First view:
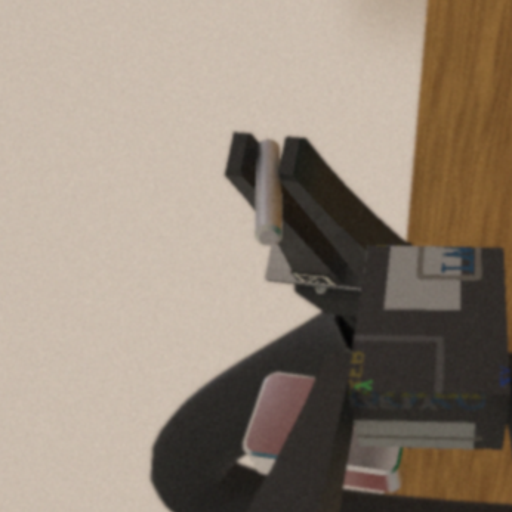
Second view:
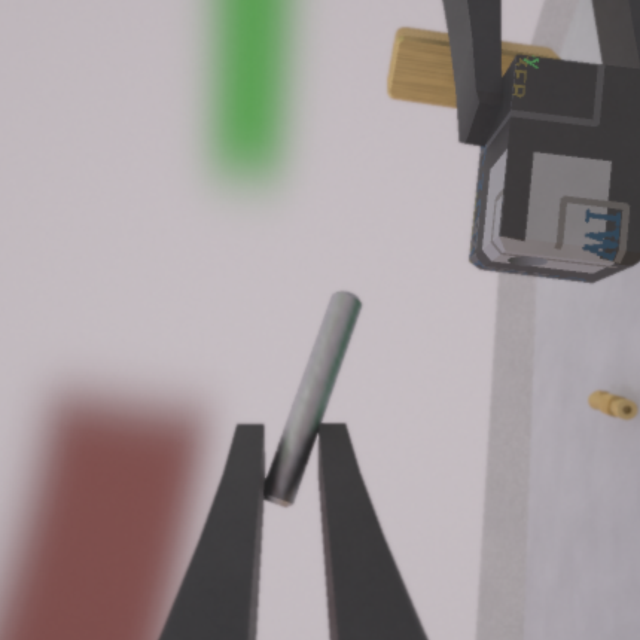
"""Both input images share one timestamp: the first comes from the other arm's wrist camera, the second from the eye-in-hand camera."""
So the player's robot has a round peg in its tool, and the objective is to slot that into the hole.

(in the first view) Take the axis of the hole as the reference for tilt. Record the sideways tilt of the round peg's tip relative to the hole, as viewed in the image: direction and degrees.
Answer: Right, 10°

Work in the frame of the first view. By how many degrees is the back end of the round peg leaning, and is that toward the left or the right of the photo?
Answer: 10°, toward the left.

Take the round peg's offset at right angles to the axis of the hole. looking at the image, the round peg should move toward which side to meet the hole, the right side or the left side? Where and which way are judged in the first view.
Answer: the right side

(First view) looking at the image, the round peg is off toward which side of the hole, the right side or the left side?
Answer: the left side

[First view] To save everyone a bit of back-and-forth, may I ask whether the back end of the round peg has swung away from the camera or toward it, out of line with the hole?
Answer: Away

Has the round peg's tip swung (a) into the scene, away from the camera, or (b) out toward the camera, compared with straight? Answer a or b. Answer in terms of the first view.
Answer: b

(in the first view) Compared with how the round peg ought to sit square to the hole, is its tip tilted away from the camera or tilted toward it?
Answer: Toward it
